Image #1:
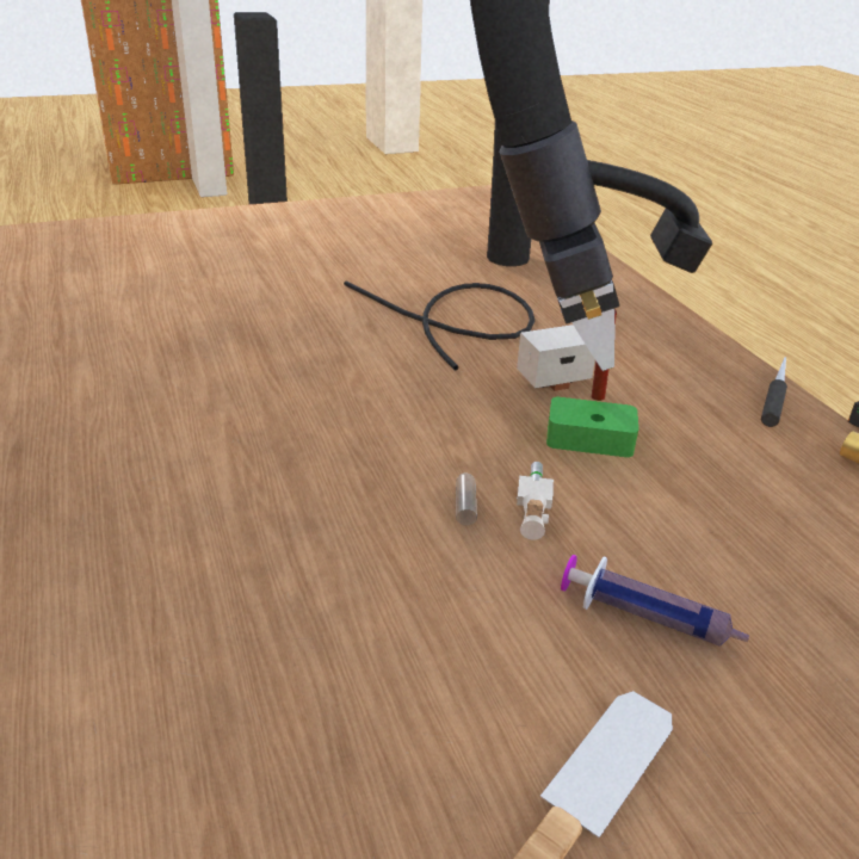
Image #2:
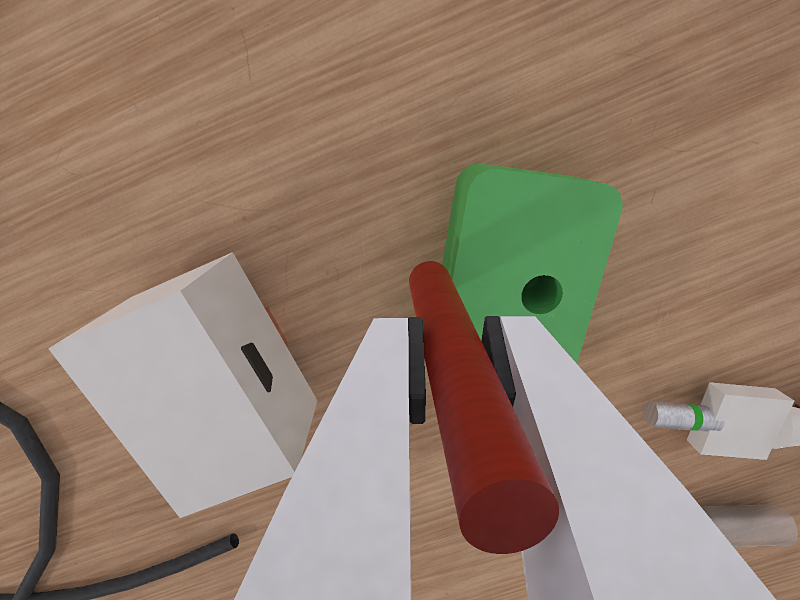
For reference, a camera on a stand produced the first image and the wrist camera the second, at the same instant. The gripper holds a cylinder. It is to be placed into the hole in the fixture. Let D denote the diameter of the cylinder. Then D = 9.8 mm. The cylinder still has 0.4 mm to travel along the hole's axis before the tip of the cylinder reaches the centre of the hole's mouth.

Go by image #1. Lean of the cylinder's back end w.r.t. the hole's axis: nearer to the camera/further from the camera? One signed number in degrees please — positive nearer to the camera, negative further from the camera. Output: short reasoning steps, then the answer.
If it were straight, the cylinder would be seen about 60° from end-on
It's seen about 57° from end-on
Its back end leans 60 - 57 = 3° nearer to the camera, so its leading end points further from the camera
Answer: 3
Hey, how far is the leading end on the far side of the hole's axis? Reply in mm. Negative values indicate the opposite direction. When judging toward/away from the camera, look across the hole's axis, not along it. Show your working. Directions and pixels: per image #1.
Image #1: leading end at [598, 396], hole at [597, 417]
Image #2: leading end at [429, 280], hole at [542, 295]
Let g be the gap along the axis, d the offset away from image #1's camera, and s the offset to the right in image #1
s ≈ -2.0 mm
In image #1 it looks 14.7 mm out along the axis: 0.85 g + 0.52 d = 14.7
In image #2 it looks -19.4 mm out along the axis: 0.45 g - 0.75 d - 0.48 s = -19.4
Solving: g = 0.5 mm, d = 27.4 mm
Answer: 27.4
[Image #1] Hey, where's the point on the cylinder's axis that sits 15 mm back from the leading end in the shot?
[600, 378]
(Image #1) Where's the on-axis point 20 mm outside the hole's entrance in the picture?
[601, 392]
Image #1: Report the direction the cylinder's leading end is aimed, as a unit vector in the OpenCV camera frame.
[0.00, 0.82, 0.57]
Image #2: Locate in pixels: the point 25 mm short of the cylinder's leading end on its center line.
[445, 327]
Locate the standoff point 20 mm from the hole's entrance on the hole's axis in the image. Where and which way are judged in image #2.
[573, 328]
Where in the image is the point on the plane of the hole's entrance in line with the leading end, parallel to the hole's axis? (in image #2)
[429, 280]
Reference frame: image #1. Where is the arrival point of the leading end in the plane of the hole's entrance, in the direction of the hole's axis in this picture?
[598, 397]
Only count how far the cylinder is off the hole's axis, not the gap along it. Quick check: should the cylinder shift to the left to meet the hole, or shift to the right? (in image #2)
It should shift to the right.
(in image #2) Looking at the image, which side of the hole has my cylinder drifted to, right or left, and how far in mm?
Left, 27.2 mm
